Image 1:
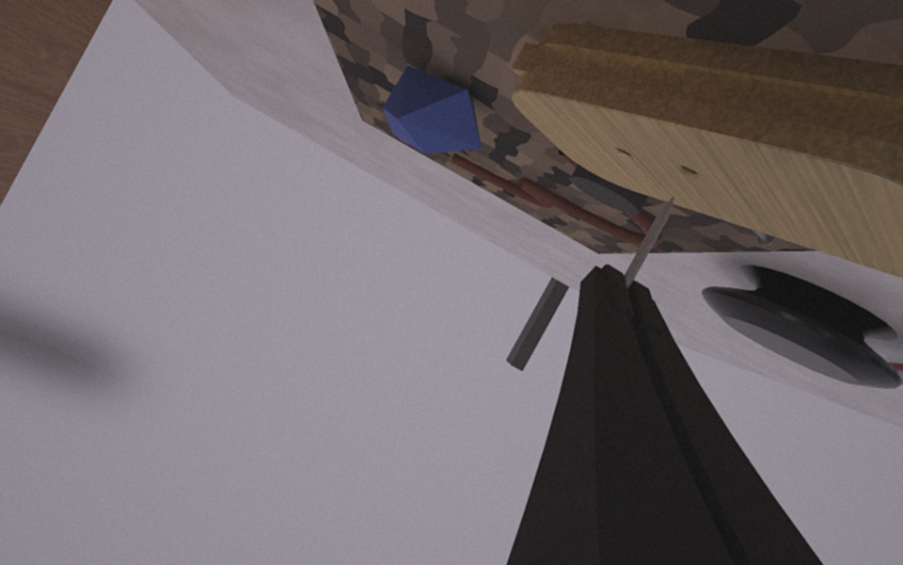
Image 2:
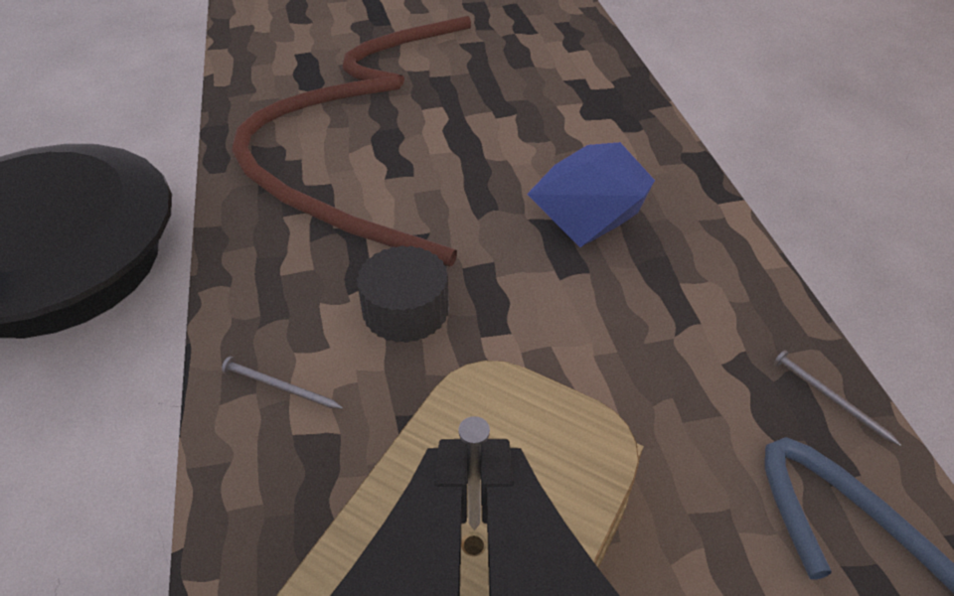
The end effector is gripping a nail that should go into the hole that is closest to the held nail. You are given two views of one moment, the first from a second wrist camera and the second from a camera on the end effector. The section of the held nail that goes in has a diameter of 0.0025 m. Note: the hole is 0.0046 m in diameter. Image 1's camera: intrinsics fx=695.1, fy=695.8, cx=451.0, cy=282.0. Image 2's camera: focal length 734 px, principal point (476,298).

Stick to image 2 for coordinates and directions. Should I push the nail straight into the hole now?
Yes. It's lined up and straight, so push it straight in.
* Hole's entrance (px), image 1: (688,171)
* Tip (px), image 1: (673,197)
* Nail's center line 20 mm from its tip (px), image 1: (632,270)
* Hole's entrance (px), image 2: (473,544)
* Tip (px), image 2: (474,529)
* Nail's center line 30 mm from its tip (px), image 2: (474,457)
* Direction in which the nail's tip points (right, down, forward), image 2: [0.00, 0.68, 0.73]
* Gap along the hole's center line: 7.0 mm
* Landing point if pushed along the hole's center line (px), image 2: (474,543)
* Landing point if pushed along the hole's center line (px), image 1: (687,171)
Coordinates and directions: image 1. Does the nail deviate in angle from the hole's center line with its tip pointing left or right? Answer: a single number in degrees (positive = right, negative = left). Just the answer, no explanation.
0
